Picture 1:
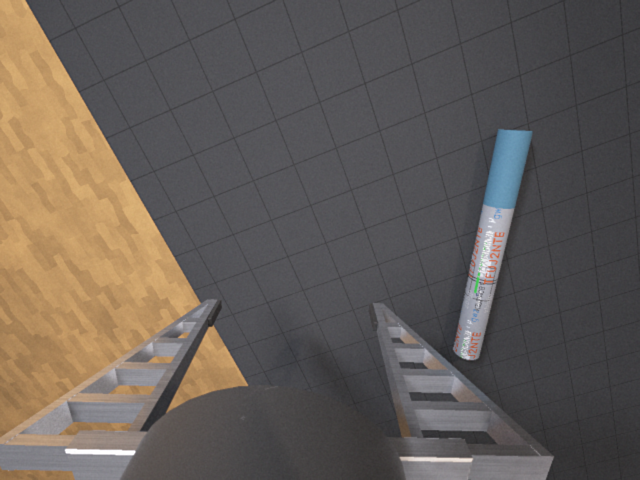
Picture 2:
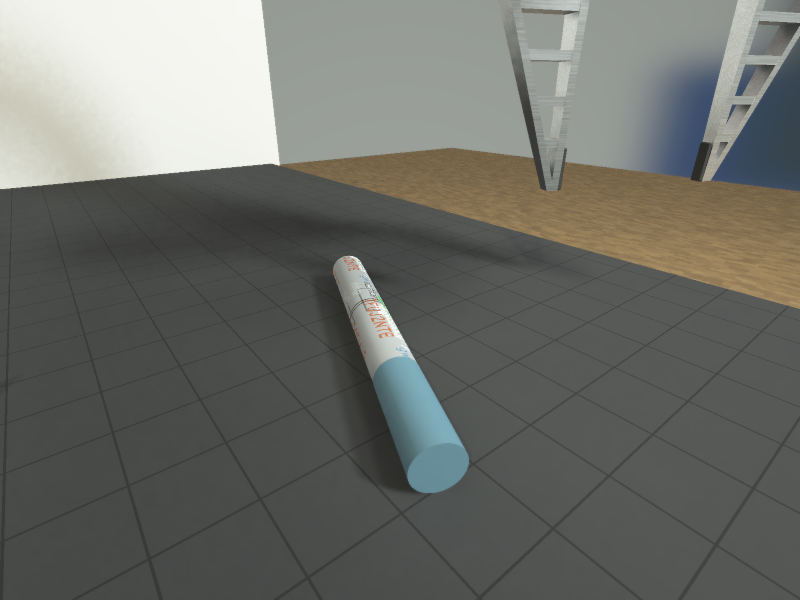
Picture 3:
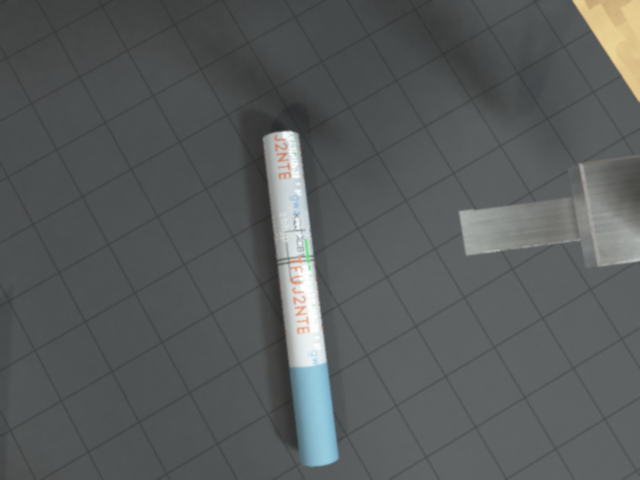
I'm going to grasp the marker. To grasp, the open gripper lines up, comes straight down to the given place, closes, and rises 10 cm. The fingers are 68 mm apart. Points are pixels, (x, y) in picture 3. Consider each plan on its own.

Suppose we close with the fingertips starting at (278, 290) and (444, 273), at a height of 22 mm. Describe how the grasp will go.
The fingers miss it, and close on air.

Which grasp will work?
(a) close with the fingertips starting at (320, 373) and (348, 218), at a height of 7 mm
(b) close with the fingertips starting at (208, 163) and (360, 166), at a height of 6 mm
(b)

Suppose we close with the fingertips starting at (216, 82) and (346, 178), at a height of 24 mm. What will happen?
The fingers miss it, and close on air.

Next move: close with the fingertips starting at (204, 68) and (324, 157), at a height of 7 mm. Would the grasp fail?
Yes

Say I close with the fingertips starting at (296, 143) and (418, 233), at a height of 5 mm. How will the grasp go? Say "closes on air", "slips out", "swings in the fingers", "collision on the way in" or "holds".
collision on the way in

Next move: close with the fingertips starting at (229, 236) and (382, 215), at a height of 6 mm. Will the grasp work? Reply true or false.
true

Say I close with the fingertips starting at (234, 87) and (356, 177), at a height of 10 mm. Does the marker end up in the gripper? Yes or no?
No

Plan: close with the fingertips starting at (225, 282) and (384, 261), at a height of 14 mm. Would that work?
No
